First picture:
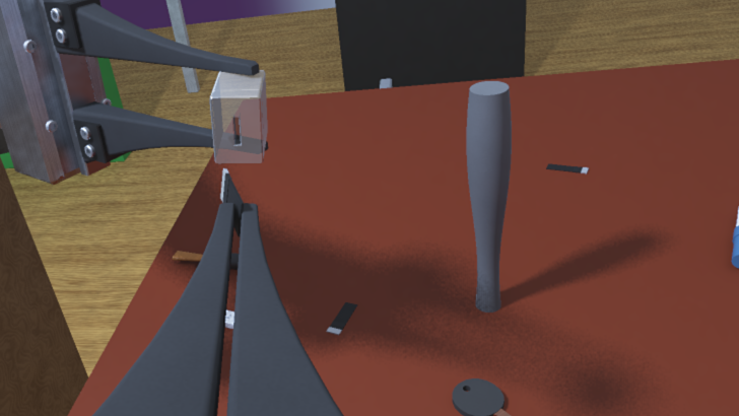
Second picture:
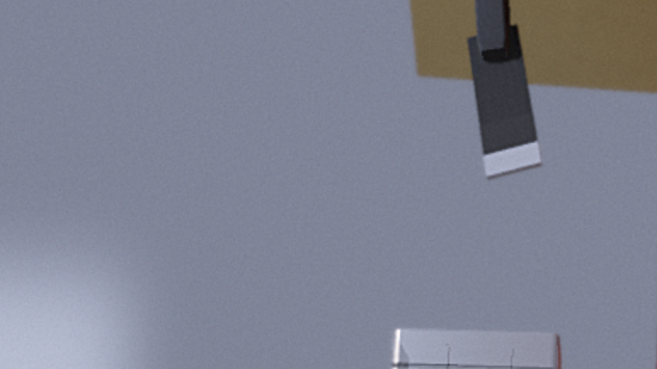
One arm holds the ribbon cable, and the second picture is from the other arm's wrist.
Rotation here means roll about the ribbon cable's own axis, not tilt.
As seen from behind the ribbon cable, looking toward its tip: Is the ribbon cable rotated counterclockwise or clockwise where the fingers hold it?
Clockwise
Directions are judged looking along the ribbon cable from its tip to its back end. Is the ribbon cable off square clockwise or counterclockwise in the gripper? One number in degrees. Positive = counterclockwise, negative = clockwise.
5.1
